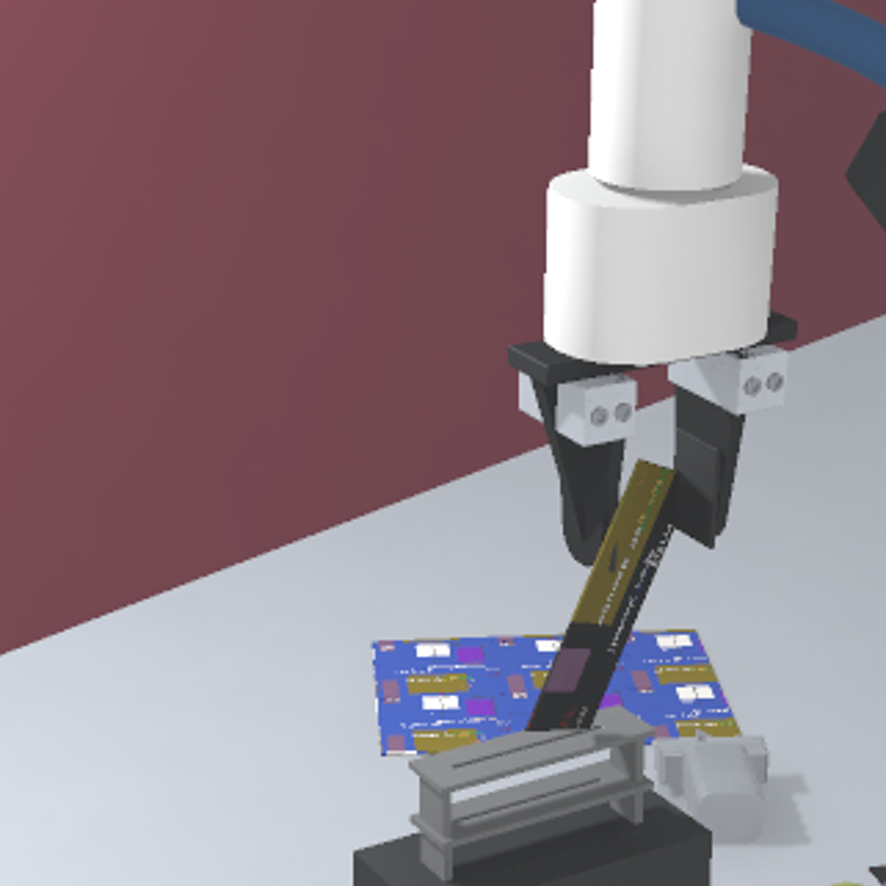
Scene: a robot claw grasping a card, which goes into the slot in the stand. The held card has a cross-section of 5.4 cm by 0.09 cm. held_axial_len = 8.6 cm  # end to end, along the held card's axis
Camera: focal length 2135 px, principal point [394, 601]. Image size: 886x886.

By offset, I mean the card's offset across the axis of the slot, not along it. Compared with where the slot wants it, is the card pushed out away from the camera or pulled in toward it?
Pulled in
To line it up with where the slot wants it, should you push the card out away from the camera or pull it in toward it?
Push out
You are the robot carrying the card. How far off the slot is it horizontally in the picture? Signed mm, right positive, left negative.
+9.1 mm
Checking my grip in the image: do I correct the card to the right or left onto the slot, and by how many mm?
Left, 9.1 mm
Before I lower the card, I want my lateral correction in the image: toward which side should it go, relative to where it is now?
The left.
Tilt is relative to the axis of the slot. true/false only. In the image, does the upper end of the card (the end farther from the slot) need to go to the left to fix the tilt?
true
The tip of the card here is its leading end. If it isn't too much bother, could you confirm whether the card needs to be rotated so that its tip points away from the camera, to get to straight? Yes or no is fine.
Yes
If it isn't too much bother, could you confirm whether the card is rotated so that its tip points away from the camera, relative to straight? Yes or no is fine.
No
